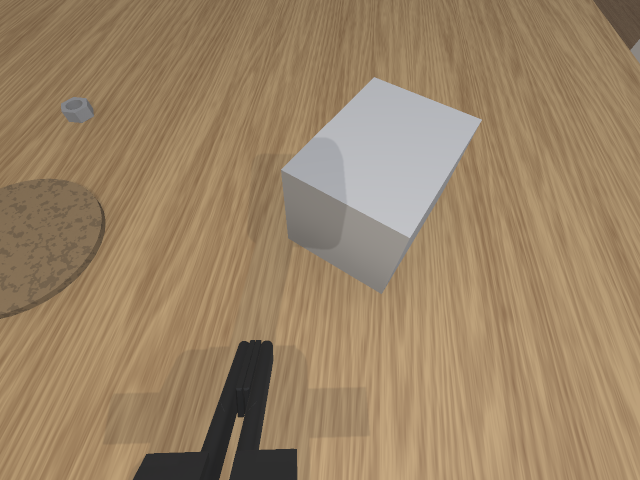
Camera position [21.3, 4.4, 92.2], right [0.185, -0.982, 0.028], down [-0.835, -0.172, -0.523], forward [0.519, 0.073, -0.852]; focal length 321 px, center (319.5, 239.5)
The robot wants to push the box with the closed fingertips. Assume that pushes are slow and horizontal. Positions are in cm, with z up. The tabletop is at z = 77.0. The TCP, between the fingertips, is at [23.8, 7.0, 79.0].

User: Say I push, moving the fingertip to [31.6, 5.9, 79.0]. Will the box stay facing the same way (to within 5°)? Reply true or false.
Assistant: false
